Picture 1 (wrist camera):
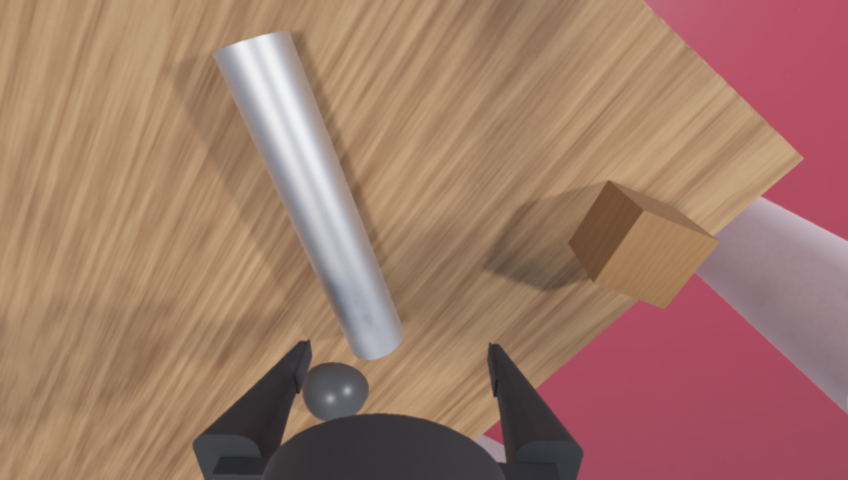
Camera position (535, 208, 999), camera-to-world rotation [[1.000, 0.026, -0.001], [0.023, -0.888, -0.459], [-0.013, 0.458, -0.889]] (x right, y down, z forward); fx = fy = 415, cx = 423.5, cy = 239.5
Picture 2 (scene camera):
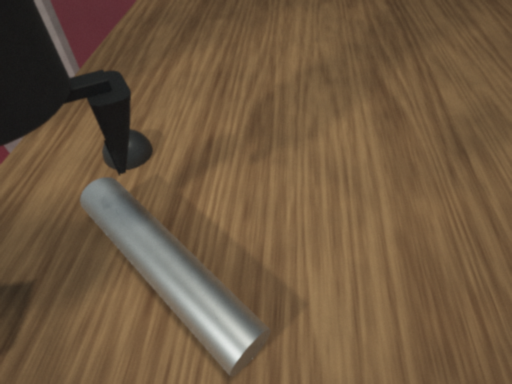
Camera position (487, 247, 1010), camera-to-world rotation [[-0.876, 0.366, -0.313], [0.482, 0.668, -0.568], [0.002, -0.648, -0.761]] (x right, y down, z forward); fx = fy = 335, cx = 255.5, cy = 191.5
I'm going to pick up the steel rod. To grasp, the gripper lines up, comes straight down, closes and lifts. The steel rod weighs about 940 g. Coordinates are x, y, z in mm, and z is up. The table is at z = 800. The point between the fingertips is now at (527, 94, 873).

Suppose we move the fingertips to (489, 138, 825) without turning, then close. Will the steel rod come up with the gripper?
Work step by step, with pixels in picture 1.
Open fingertips: (245, 198) and (400, 200)
Their height above the table: 25 mm
Way in: clear.
The fingers overlap it by 6 mm from their tips.
They meet a corner or a slope.
That's too steep for friction to hold.
Answer: No

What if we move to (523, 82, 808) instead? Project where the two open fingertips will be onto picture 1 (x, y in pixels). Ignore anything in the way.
(337, 283) and (464, 285)

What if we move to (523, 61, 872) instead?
(310, 405) and (471, 408)

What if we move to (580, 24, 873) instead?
(438, 463) and (586, 466)

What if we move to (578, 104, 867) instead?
(442, 322) and (618, 325)
